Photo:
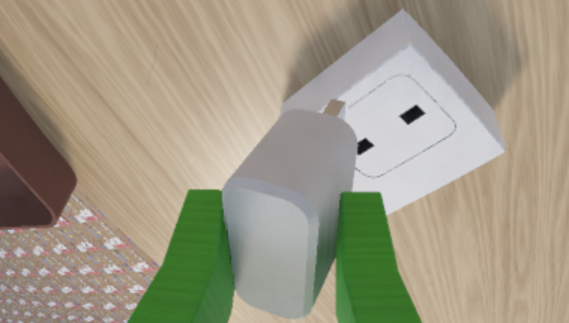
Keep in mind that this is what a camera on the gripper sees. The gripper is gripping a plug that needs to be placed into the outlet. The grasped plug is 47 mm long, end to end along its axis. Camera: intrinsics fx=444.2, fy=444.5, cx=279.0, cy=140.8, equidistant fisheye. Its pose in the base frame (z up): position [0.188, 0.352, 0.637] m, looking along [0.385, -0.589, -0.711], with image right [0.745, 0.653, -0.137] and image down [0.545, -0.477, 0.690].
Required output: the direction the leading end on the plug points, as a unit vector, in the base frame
[0.31, 0.05, -0.95]
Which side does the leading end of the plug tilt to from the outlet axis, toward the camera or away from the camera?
away
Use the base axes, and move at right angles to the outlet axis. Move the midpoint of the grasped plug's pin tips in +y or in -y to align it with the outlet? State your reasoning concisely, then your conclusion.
Move right ≈ 15.6 mm, along [0.66, 0.75, 0.00]
Move away from the camera ≈ 14.5 mm, along [0.75, -0.66, 0.00]
y: 15.6 × 0.75 + 14.5 × -0.66 = 2.1 mm
Answer: +y
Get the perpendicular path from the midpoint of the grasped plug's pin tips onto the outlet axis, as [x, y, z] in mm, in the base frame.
[21.2, 2.2, 0.0]
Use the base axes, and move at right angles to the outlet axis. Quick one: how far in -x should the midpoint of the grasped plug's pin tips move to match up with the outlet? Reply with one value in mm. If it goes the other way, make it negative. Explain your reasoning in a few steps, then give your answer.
Move right ≈ 15.6 mm, along [0.66, 0.75, 0.00]
Move away from the camera ≈ 14.5 mm, along [0.75, -0.66, 0.00]
x: 15.6 × 0.66 + 14.5 × 0.75 = 21.2 mm
Answer: -21.2
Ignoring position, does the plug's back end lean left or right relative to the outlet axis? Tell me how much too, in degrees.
left, 14°
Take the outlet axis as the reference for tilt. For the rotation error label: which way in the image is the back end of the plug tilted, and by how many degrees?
Left, 14°
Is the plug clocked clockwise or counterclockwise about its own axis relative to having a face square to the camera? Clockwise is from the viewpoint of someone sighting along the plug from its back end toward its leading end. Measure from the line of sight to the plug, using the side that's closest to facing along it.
counterclockwise
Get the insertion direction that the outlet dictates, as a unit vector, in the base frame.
[0.00, 0.00, -1.00]
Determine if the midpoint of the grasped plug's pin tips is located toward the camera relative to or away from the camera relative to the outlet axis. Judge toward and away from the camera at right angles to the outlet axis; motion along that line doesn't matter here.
toward
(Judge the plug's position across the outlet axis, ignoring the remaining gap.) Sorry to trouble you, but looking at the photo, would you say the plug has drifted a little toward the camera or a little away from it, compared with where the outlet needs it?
toward
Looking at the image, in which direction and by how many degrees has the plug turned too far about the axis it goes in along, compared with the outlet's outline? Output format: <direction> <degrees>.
counterclockwise 44
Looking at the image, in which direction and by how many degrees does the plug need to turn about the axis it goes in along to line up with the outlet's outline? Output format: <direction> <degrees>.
clockwise 44
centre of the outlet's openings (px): (386, 131)
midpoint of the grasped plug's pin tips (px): (335, 143)
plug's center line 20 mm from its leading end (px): (311, 185)
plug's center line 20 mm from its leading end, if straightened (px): (331, 199)
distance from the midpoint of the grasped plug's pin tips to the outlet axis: 21.3 mm
